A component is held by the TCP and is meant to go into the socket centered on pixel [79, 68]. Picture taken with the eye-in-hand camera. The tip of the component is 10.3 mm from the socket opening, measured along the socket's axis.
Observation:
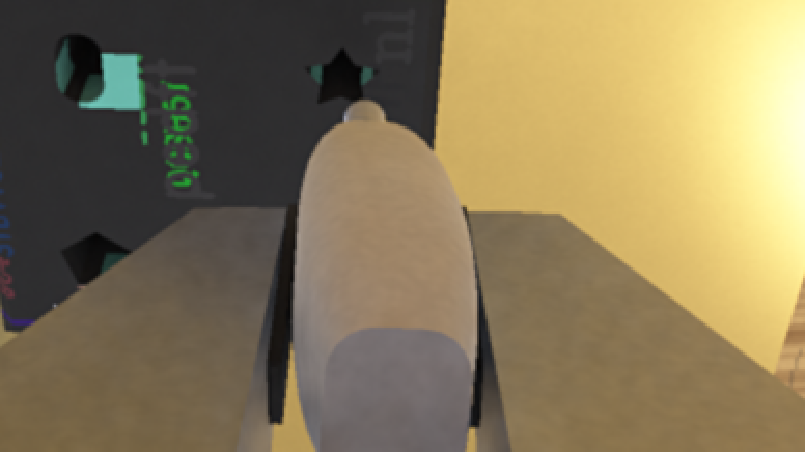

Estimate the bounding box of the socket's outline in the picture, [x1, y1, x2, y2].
[54, 34, 104, 102]
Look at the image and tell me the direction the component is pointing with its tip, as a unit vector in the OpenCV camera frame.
[-0.04, -0.14, 0.99]
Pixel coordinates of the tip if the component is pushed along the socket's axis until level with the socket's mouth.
[364, 69]
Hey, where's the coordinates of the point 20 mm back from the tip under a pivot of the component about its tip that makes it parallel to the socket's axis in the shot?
[358, 314]
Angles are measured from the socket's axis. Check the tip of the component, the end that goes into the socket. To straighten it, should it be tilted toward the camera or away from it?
Toward the camera
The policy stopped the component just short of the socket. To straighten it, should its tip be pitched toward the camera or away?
Its tip should be pitched toward the camera.
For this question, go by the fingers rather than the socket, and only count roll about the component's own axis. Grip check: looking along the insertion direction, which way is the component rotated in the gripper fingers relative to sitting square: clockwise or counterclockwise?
Clockwise
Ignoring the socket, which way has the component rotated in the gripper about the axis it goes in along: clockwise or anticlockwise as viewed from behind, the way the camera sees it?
clockwise
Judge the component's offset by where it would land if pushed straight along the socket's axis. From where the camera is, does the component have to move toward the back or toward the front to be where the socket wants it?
back
